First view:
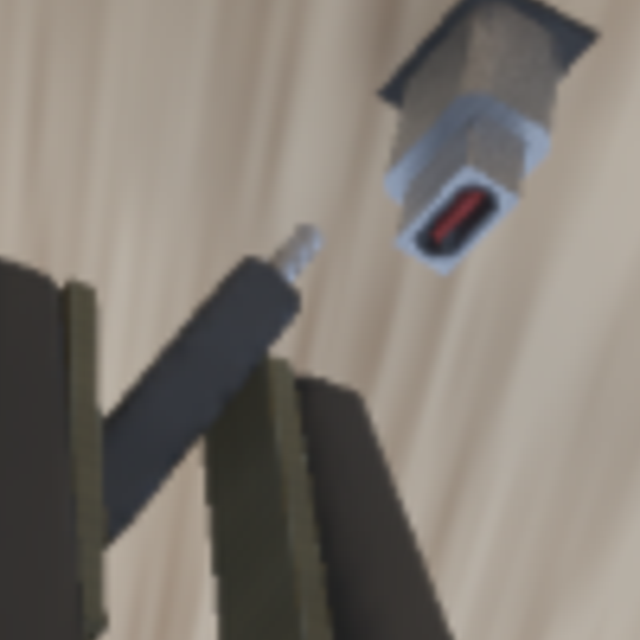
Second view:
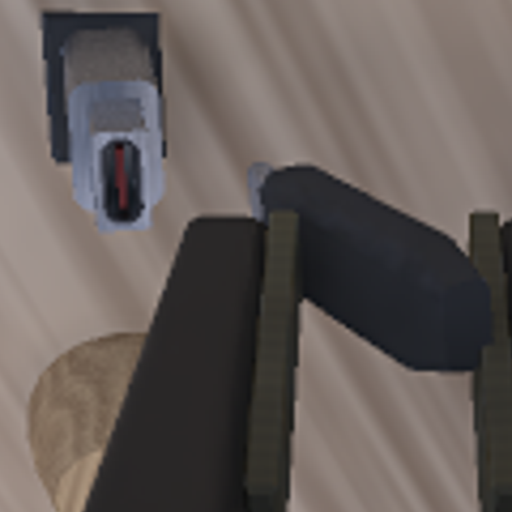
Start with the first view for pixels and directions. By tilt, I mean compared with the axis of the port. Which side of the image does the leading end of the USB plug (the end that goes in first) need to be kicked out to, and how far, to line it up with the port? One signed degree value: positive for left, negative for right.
19°
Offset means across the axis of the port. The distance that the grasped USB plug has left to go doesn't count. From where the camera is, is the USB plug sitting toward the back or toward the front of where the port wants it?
front
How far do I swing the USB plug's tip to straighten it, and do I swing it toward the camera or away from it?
4°, away from the camera
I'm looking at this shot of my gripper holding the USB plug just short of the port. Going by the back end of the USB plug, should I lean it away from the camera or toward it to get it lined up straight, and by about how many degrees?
Toward the camera, 4°
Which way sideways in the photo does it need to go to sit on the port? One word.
right
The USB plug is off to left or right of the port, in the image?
Left
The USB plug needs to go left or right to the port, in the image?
Right
